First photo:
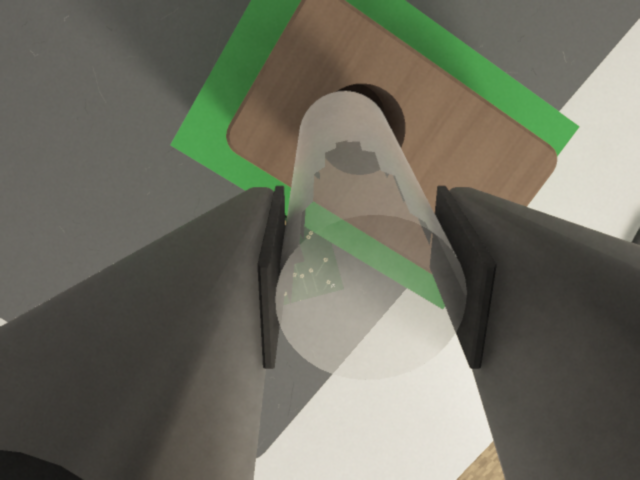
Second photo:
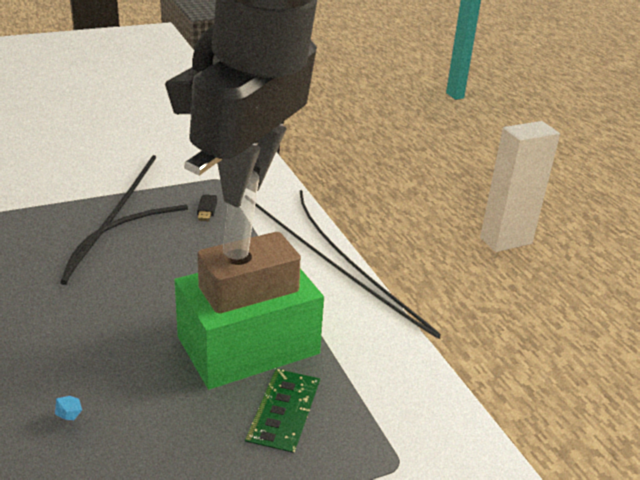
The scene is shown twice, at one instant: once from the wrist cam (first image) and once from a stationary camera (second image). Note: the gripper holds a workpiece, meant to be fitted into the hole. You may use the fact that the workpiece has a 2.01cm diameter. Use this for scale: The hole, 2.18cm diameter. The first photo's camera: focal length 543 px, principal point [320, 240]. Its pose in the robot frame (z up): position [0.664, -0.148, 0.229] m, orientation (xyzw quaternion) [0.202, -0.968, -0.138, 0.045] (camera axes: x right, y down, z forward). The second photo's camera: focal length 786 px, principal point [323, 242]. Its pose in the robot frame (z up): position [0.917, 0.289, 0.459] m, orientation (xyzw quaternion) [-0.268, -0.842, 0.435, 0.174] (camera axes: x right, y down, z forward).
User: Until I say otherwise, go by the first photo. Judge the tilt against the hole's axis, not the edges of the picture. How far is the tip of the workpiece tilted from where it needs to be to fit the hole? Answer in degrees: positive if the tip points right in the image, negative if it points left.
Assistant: +2°

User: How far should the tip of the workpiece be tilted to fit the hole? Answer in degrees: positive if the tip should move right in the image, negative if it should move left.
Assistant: -2°

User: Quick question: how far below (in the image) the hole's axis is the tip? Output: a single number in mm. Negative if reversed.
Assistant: 0.5

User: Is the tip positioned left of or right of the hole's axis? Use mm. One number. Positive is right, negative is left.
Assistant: -4.8

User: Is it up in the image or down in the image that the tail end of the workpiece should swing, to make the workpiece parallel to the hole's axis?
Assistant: up

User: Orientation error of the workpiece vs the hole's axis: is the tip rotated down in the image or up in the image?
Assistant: up
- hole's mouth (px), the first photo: [360, 130]
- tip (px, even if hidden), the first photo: [343, 135]
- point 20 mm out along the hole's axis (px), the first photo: [370, 139]
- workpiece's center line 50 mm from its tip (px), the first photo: [357, 219]
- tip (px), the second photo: [235, 251]
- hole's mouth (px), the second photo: [238, 256]
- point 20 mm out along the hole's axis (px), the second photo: [238, 235]
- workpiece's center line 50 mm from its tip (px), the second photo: [241, 201]
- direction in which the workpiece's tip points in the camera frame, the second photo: [-0.17, 0.76, 0.63]
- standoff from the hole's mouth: 8.0 mm
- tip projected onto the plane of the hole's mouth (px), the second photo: [235, 260]
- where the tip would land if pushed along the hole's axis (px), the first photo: [341, 132]

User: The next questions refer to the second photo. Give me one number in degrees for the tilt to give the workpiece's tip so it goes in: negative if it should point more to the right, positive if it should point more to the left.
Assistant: -6°

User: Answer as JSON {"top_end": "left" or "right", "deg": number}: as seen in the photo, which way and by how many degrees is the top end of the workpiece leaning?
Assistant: {"top_end": "right", "deg": 6}
